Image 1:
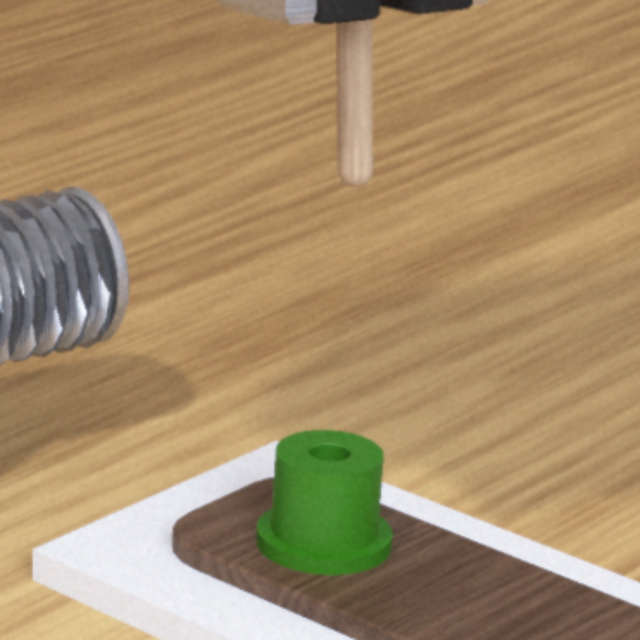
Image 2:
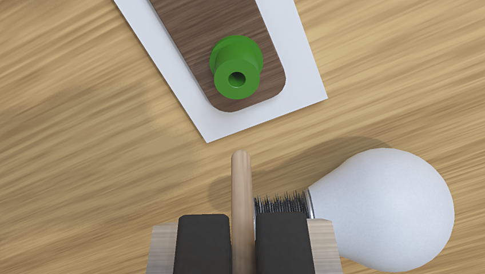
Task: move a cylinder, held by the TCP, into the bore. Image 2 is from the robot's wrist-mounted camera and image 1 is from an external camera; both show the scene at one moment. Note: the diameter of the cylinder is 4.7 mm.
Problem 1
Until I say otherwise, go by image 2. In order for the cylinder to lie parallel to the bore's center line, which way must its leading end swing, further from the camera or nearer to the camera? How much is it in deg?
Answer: further, 9 degrees
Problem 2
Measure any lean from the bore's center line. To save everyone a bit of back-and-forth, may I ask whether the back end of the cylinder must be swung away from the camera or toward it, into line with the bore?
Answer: Toward
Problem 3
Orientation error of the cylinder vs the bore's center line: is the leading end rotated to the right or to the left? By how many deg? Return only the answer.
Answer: right, 1 degree
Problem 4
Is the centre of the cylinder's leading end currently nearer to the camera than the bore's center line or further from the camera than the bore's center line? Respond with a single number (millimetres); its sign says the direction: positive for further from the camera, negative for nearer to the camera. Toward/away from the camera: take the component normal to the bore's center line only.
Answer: -2.8
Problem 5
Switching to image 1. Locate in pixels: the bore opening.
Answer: (329, 452)
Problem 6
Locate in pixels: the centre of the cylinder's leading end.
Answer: (355, 186)
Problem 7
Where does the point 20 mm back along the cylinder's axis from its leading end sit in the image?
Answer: (354, 37)
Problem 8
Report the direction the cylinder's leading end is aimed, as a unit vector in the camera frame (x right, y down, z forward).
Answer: [0.05, 0.96, 0.28]
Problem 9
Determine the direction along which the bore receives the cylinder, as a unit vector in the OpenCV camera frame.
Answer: [0.00, 0.91, 0.42]
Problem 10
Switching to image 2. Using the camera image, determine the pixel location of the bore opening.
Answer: (236, 79)
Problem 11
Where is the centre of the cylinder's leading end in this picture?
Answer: (240, 152)
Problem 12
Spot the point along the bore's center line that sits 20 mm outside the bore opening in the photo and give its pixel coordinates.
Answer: (238, 113)
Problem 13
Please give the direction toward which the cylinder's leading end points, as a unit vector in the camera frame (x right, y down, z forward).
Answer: [-0.02, -0.73, 0.68]
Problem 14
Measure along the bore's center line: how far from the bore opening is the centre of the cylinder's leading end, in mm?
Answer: 40.4 mm
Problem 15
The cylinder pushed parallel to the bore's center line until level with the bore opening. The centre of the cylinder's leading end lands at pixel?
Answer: (237, 72)
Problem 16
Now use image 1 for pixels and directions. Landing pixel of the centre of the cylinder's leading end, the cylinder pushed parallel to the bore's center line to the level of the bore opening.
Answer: (337, 460)
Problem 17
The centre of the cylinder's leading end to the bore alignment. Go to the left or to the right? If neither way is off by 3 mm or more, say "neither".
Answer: neither
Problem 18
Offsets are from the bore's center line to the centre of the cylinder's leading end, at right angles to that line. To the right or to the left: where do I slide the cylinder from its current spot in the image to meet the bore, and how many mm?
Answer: To the left, 1.1 mm
